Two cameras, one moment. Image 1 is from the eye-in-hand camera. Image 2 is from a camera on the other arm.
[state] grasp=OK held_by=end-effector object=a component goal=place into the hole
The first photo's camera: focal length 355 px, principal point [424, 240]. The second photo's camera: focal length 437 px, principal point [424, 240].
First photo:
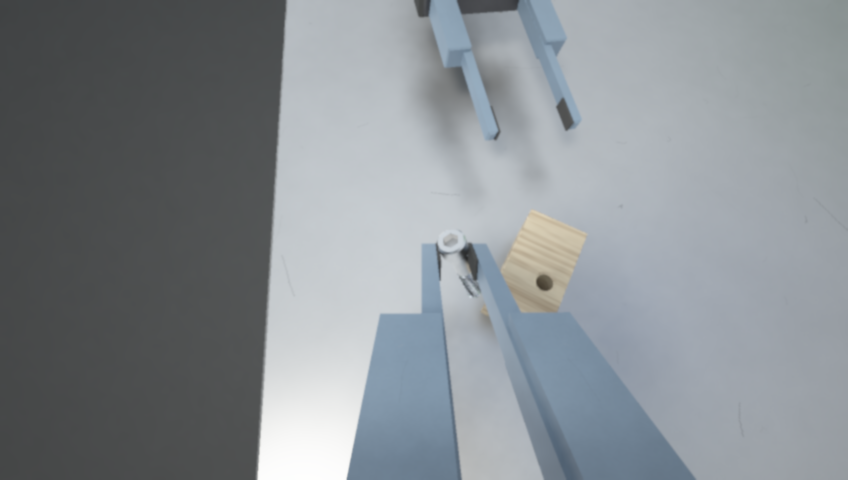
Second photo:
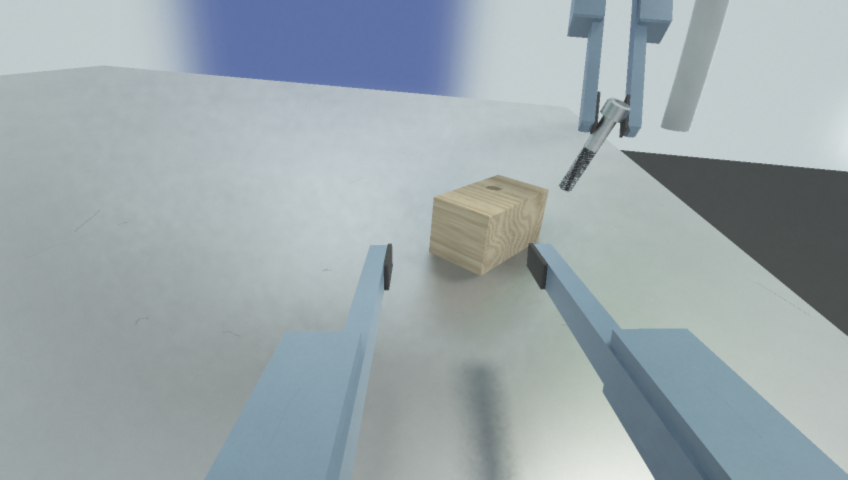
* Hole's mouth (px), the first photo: [545, 281]
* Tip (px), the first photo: [474, 291]
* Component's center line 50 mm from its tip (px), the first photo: [451, 243]
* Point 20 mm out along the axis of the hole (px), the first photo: [558, 269]
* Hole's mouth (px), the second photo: [493, 186]
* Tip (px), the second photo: [564, 188]
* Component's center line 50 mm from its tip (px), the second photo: [617, 107]
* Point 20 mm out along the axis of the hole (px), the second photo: [498, 151]
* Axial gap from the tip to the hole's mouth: 2.6 mm
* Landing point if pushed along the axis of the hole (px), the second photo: [563, 192]
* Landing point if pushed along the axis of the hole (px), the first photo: [473, 292]
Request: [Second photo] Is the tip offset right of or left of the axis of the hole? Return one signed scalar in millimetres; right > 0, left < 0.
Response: 38.8
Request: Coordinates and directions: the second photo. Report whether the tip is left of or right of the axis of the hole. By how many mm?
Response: Right, 38.8 mm
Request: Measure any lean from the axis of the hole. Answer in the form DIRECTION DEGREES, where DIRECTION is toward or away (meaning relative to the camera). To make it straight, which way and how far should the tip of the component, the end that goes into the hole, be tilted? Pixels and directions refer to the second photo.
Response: toward 7
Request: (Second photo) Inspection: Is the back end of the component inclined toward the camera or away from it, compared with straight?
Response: The back end is inclined 7° toward the camera.
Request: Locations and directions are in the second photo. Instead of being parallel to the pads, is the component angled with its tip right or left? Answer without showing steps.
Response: Left
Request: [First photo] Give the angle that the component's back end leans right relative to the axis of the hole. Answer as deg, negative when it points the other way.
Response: -18
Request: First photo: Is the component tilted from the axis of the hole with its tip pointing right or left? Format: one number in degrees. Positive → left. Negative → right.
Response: -18
